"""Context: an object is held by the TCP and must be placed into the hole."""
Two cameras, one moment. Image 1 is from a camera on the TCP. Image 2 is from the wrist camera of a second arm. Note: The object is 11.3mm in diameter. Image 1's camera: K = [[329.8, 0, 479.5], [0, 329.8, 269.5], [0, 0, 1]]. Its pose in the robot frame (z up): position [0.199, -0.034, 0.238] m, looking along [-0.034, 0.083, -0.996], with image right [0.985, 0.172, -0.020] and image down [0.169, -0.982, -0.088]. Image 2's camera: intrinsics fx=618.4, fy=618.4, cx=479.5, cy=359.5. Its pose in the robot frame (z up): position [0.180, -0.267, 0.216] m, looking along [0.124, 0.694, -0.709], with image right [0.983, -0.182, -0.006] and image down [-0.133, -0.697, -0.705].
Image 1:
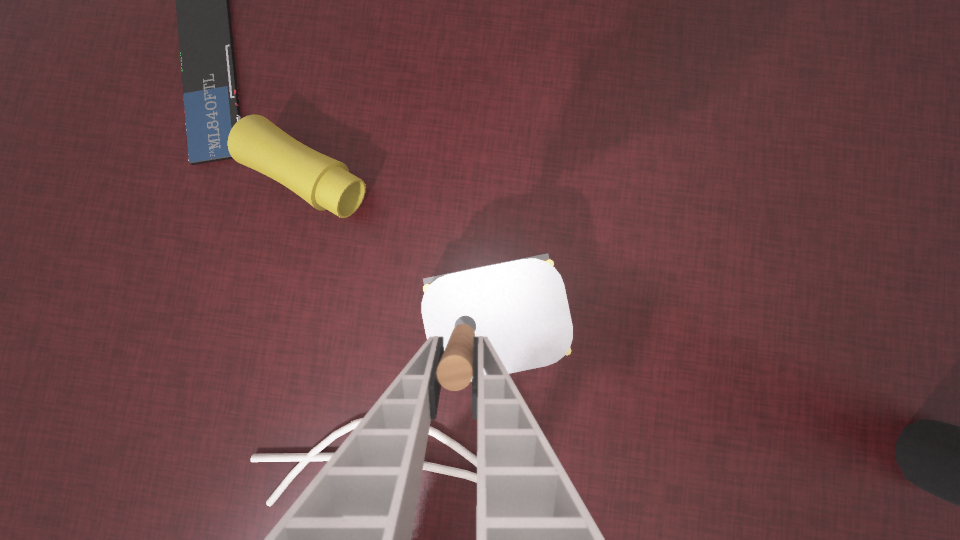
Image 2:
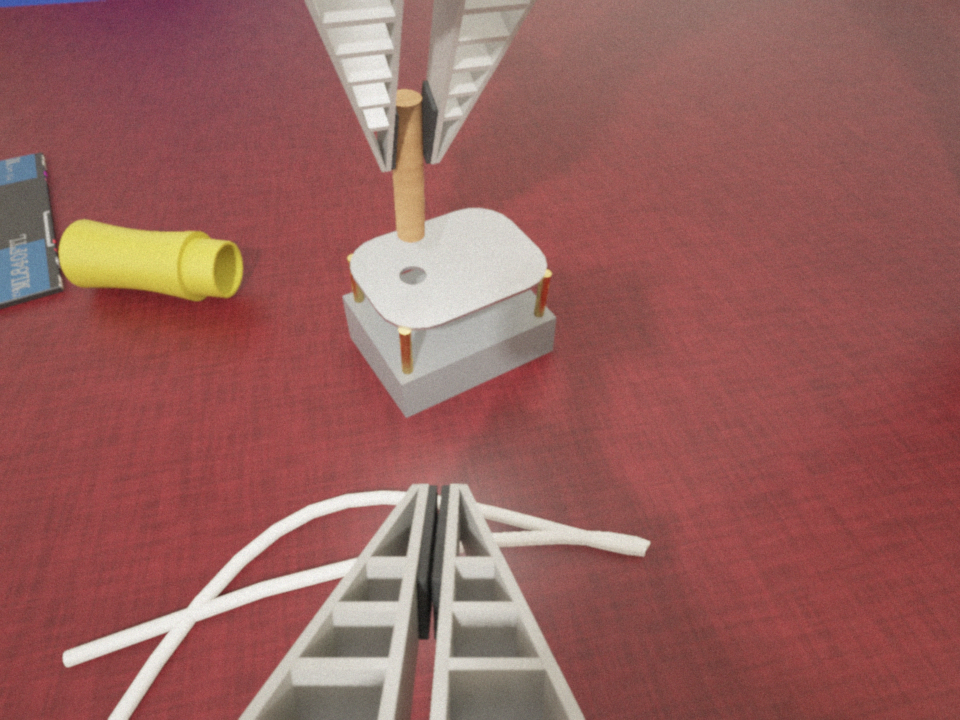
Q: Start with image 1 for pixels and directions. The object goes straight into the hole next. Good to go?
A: Yes. It's lined up and straight, so slide it straight in.
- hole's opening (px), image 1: (465, 326)
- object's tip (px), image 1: (463, 335)
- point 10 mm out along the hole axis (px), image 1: (464, 329)
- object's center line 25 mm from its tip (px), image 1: (460, 348)
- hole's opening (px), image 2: (412, 275)
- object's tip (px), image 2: (411, 233)
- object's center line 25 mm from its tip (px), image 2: (408, 180)
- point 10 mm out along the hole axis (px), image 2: (412, 257)
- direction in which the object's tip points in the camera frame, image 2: [-0.05, 0.64, 0.77]
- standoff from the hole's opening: 0.0227 m
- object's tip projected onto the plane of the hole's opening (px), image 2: (413, 275)
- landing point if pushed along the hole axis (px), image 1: (465, 326)
